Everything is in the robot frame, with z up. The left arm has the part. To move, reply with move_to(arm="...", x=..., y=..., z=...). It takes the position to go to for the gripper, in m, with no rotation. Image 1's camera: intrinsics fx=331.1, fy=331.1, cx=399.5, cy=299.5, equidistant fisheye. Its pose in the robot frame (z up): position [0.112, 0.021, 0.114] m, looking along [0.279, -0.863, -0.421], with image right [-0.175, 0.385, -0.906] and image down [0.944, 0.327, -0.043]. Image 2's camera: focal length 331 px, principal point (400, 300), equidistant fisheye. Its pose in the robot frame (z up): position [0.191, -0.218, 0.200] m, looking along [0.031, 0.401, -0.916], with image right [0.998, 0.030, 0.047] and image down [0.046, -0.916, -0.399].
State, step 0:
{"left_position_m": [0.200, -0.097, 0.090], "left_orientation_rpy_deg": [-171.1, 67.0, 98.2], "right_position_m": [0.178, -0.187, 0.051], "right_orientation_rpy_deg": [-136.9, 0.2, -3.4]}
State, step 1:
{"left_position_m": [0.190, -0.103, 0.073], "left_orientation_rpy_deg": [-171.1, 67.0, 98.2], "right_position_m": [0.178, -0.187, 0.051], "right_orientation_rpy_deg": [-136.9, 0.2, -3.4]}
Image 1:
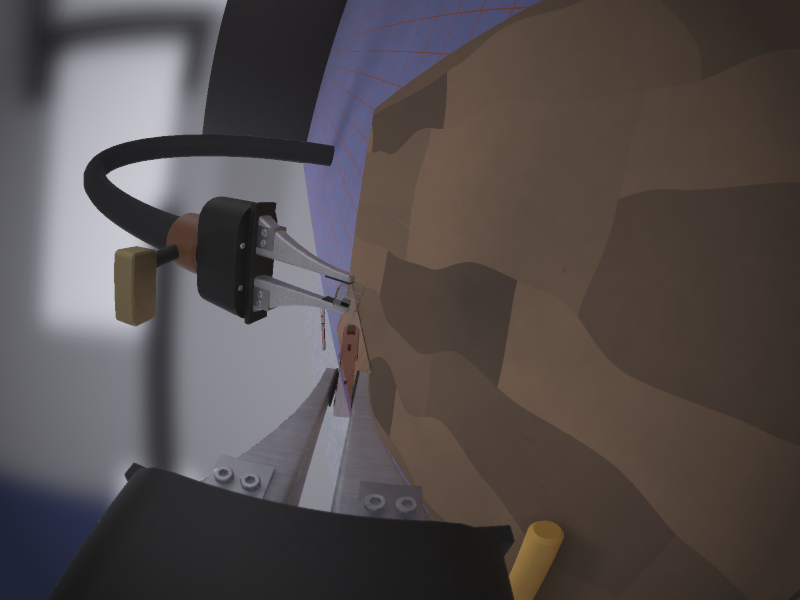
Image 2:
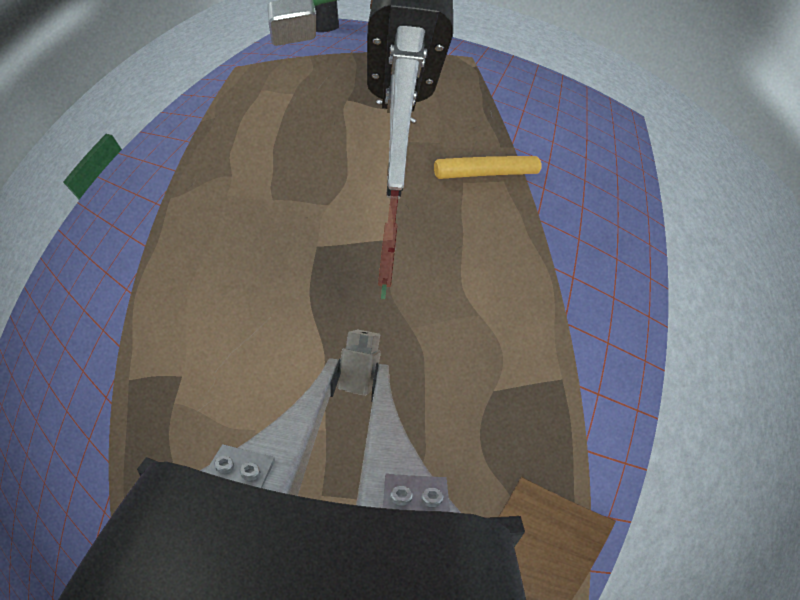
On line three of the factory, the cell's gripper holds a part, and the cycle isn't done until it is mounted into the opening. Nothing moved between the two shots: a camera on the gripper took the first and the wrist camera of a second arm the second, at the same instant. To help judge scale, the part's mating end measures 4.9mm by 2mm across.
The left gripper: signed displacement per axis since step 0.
[-0.010, -0.006, -0.017]
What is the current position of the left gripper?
[0.190, -0.103, 0.073]
